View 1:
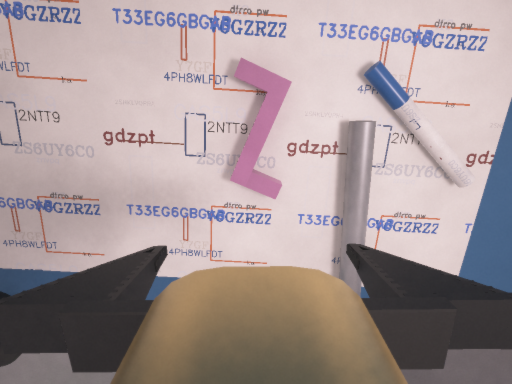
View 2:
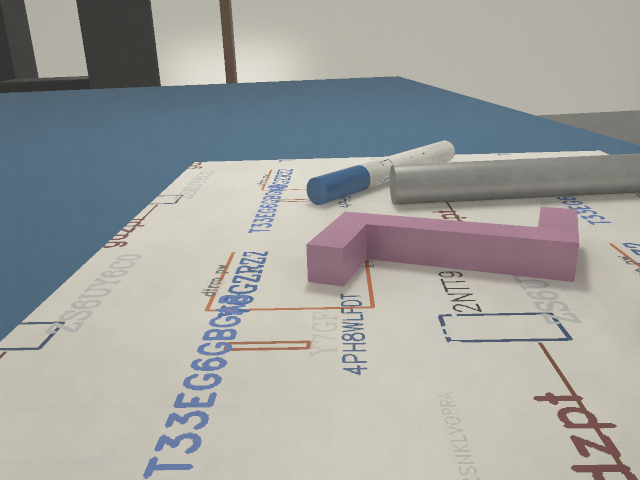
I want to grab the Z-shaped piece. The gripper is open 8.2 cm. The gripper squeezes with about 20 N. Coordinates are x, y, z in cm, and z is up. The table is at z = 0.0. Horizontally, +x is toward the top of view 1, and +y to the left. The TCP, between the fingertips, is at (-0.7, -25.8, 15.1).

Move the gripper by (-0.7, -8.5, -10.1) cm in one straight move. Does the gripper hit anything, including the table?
No.
